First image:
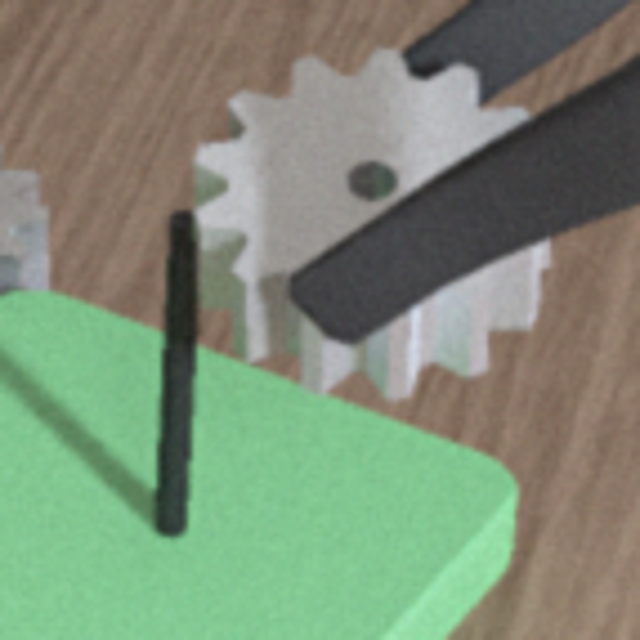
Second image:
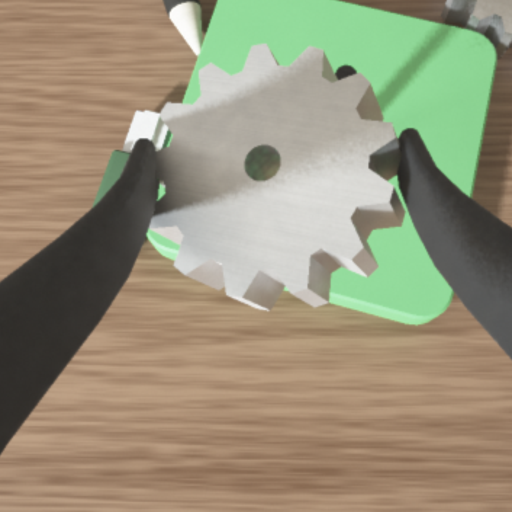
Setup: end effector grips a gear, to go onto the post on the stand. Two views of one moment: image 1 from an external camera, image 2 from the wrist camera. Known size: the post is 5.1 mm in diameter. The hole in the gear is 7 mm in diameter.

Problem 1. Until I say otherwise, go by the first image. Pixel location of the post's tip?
[186, 219]
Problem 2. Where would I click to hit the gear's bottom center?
[371, 263]
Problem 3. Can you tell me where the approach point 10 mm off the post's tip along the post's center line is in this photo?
[189, 162]
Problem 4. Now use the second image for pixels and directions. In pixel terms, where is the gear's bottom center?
[287, 189]
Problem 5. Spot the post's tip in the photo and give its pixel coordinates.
[346, 74]
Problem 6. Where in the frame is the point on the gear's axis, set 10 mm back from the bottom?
[273, 175]
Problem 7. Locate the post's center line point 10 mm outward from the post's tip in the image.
[349, 54]
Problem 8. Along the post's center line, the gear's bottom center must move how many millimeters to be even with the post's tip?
8.2 mm
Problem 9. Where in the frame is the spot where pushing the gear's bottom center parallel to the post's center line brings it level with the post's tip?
[287, 201]
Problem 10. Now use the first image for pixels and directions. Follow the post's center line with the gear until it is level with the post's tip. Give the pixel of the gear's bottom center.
[367, 311]
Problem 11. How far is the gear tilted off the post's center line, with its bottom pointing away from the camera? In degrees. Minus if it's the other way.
15
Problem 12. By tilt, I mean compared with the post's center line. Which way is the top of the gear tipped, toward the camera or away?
toward
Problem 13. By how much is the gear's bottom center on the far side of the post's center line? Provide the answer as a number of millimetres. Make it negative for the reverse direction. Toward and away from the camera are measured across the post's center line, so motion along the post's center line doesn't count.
-19.6
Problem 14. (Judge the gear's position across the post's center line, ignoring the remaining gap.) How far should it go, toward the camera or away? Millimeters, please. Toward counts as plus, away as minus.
-19.6 mm
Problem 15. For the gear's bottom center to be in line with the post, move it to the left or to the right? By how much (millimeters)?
26.2 mm left
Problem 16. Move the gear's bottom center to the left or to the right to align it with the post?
left
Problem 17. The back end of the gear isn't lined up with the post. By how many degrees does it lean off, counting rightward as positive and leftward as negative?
-3°
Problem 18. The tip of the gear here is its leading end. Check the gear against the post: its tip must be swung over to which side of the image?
Left
